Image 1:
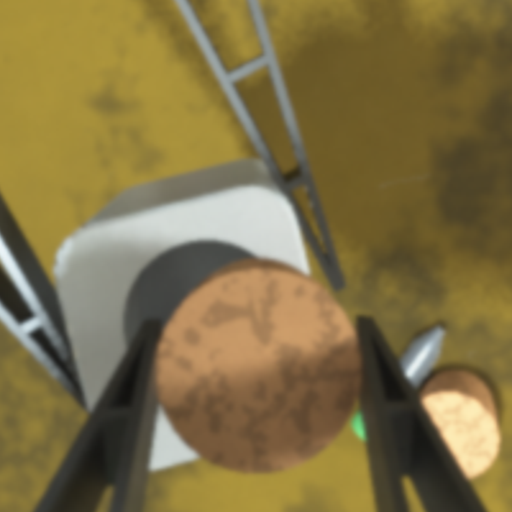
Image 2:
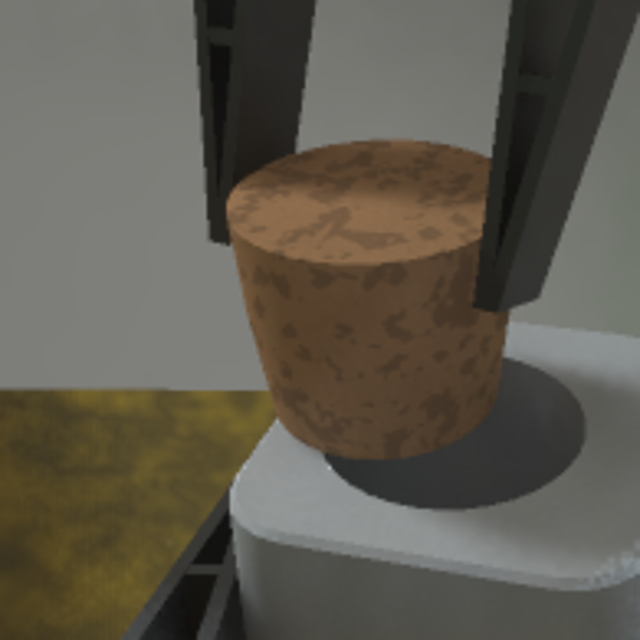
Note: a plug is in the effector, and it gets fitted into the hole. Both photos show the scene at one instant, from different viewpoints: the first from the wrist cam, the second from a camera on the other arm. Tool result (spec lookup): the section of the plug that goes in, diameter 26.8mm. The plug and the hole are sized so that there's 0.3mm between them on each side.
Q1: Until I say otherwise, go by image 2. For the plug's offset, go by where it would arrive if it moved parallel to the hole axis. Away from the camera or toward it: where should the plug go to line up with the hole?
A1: Toward it
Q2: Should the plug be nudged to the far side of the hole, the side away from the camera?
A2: No
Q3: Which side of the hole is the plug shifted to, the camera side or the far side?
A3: The far side, 5.5 mm.
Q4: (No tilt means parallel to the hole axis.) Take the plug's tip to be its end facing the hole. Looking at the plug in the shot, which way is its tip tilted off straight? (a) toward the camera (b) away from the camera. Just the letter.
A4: b
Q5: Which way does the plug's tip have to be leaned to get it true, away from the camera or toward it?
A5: Toward
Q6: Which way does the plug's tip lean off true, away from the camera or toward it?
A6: Away
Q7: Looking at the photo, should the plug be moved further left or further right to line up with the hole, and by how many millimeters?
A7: Further right, 6.7 mm
